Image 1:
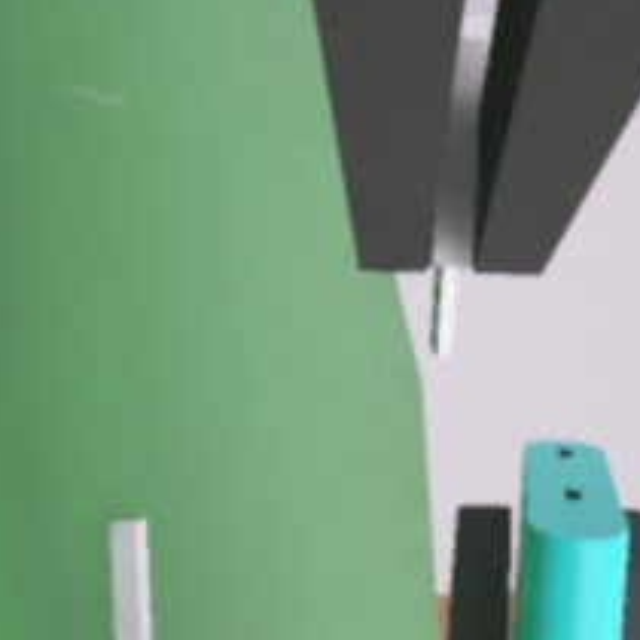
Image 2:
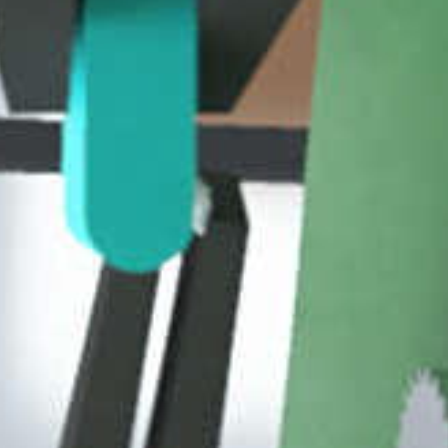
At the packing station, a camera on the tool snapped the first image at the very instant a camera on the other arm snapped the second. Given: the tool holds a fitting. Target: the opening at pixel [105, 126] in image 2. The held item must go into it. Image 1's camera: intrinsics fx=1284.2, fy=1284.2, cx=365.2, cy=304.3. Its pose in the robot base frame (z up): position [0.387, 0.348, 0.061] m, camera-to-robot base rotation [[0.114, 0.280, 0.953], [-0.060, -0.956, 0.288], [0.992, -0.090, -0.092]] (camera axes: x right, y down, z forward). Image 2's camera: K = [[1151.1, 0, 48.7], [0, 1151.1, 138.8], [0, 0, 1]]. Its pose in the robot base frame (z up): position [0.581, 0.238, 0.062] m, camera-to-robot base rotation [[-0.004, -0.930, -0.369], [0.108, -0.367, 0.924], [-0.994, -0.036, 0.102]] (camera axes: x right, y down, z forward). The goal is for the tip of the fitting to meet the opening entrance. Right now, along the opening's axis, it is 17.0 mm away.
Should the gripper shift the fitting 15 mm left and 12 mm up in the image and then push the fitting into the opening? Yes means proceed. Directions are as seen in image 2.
No. Tilt the fitting's tail end 11 deg down in the image, pivoting on its tip. Turn it 13 deg clockwise, as seen from its tail end. Then make that move, and guide it straight in.
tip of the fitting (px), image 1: (440,354)
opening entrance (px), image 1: (573,494)
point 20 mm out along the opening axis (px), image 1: (585,316)
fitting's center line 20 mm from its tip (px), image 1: (453,158)
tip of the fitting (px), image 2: (202,219)
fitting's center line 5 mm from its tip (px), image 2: (196,211)
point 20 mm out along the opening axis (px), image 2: (91,135)
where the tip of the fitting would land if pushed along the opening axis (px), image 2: (227,221)
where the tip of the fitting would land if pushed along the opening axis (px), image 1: (432,516)
